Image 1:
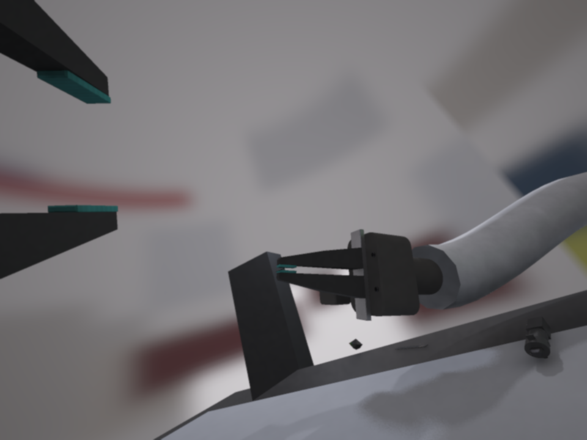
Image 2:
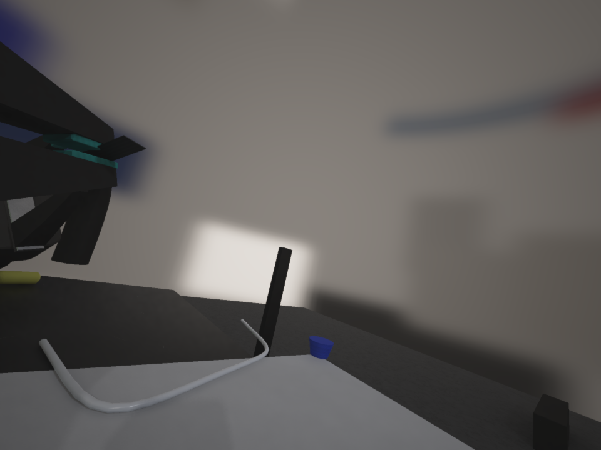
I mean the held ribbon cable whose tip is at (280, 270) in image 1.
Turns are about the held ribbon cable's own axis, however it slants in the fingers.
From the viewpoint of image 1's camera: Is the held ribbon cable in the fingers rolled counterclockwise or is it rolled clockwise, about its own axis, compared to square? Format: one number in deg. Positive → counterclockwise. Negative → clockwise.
19
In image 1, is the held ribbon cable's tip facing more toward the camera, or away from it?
toward
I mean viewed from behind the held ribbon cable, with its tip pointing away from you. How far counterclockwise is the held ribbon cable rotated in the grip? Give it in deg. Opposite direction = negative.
-19
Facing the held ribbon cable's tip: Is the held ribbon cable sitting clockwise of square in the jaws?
no
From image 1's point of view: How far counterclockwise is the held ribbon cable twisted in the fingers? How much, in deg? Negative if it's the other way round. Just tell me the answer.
19
